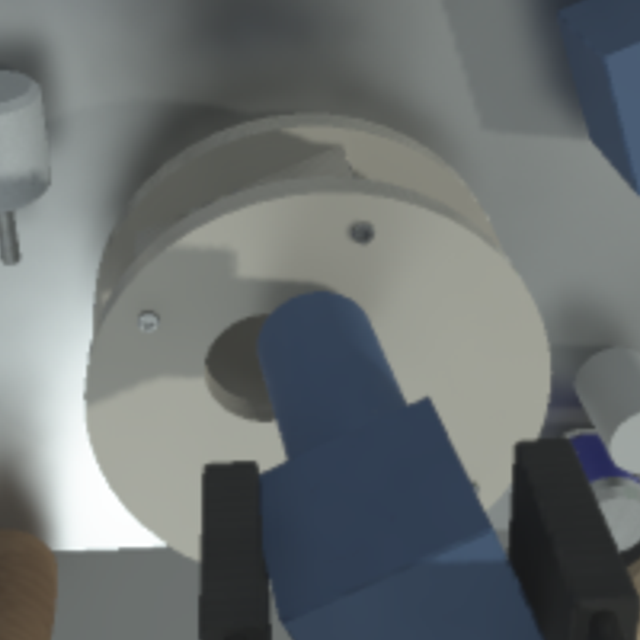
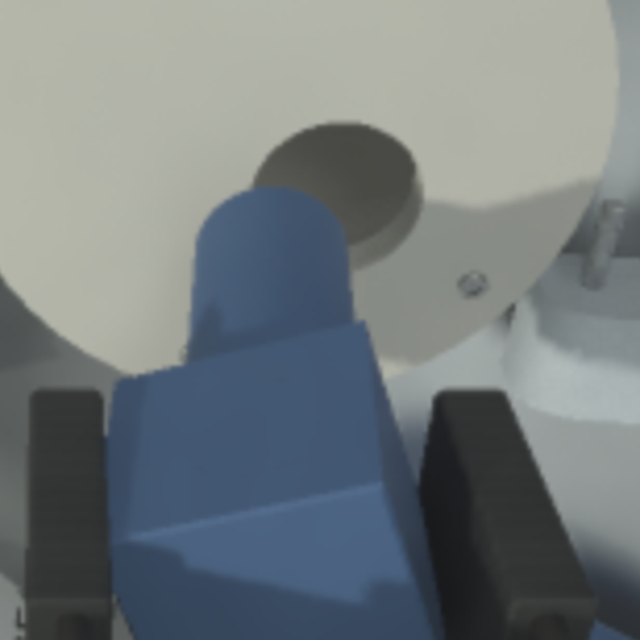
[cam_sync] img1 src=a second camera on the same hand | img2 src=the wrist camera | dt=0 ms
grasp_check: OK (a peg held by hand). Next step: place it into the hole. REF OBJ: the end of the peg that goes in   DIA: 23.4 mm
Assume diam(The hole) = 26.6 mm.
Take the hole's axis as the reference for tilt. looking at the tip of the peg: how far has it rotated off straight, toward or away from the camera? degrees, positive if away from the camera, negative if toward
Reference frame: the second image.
+2°
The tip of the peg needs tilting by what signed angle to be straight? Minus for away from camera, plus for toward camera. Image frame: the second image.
+2°
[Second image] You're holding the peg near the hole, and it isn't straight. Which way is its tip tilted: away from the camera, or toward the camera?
away
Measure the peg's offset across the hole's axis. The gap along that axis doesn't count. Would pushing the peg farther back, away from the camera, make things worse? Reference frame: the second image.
Yes
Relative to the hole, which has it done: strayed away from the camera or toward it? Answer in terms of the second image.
away
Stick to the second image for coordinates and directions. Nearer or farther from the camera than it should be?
farther
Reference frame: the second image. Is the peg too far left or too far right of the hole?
left
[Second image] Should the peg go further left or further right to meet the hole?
right
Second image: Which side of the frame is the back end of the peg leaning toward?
Left
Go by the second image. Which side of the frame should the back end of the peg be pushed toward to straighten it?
Right
